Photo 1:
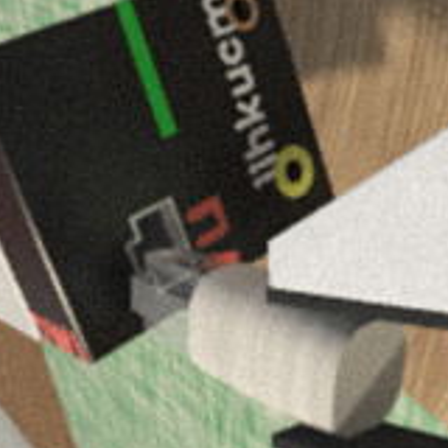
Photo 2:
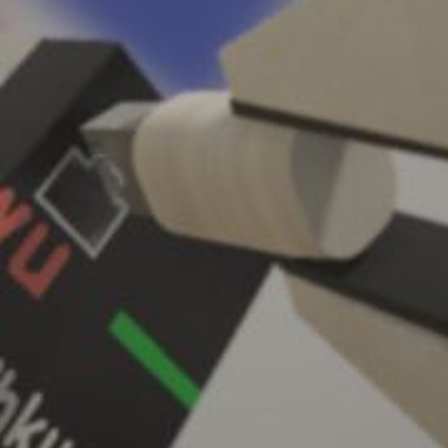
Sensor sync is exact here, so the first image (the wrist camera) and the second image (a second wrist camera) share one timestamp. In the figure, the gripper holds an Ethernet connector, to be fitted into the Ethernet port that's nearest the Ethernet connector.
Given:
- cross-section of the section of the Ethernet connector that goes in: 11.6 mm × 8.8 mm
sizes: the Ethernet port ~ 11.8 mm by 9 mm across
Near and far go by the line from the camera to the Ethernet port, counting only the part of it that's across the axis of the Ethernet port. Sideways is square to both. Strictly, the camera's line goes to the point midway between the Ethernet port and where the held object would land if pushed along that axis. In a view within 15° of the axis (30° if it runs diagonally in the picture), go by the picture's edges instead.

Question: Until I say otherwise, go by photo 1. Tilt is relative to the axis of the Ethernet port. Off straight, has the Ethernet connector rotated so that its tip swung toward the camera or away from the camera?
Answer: Toward the camera

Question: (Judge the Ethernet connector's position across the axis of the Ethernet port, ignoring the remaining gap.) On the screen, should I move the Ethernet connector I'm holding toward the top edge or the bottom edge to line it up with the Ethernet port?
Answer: top

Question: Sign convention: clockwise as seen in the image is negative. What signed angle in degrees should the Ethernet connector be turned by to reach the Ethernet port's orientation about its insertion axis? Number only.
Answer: 21

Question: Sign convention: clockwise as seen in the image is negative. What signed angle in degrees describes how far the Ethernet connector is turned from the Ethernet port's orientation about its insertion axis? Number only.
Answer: -21

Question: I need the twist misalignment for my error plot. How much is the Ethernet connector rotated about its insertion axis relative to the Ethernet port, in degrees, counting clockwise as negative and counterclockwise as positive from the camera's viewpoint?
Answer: -21°

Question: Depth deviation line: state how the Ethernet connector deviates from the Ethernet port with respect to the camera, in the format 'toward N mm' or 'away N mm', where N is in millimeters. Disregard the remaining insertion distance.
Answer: toward 2 mm

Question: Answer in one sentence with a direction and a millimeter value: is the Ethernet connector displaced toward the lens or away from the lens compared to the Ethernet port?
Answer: It is displaced 2 mm toward the lens.

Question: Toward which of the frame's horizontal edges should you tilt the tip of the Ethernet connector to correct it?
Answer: Toward the bottom edge
